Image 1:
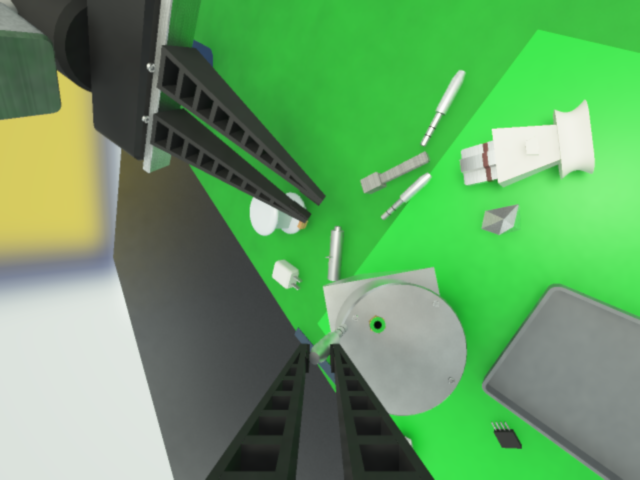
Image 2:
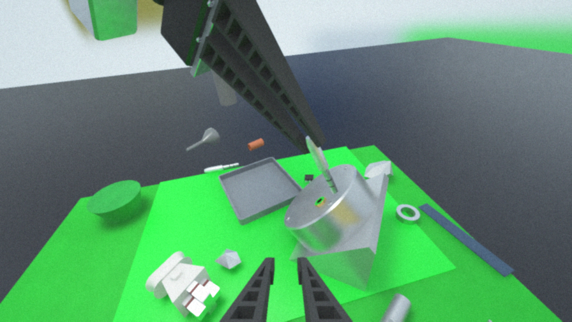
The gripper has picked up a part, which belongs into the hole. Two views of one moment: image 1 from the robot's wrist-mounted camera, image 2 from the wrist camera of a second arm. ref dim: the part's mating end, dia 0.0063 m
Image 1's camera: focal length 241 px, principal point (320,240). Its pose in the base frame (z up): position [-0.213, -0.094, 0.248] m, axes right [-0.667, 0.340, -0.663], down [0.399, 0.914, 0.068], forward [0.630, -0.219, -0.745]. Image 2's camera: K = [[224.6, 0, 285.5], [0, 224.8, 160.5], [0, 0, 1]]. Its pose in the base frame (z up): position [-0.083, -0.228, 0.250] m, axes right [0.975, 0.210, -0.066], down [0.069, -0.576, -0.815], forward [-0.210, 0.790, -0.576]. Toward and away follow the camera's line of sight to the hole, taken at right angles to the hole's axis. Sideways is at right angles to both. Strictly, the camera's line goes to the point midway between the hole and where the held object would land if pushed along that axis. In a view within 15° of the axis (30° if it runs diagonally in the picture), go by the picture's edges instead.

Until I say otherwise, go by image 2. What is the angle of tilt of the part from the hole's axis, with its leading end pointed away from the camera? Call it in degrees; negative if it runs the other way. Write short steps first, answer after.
If it were straight, the part would be seen about 67° from end-on
It's seen about 51° from end-on
Its back end leans 67 - 51 = 16° towards the camera, so its leading end points away from the camera
Answer: 16
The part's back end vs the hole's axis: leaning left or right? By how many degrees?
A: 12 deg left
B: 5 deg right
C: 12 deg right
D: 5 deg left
C
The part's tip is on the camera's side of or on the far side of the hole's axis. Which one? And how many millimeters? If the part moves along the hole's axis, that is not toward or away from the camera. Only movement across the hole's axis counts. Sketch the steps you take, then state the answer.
Image 2: leading end at (335,192), hole at (319,200)
Image 1: leading end at (344,327), hole at (377,325)
Let g be the gap along the axis, d the offset away from image 2's camera, and s the offset to the right in image 2
s ≈ 17.6 mm
In image 2 it looks -3.7 mm out along the axis: 0.92 g + 0.38 d - 0.02 s = -3.7
In image 1 it looks -14.3 mm out along the axis: 0.34 g + 0.92 d + 0.19 s = -14.3
Solving: g = 5.1 mm, d = -21.0 mm
Answer: Camera's side, 21.0 mm
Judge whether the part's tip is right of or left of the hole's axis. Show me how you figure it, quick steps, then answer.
Leading end at (335,192), hole at (319,200)
Gap along the axis ≈ 4.9 mm
Pushed straight in, it lands at (338,195)
Its miss has a component of 17.6 px right
Scale that way ≈ 1.0 px/mm
Offset = 17.6 / 1.0 = 17.6 mm
Answer: Right
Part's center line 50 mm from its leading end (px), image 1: (322,349)
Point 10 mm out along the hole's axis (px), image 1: (380,328)
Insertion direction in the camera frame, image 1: [0.00, 0.06, 1.00]
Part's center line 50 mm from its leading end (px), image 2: (315,149)
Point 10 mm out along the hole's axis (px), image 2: (313,194)
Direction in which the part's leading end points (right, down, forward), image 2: [0.44, 0.78, 0.44]
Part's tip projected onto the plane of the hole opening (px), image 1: (343,325)
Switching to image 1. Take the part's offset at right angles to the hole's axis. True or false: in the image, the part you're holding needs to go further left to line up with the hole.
False
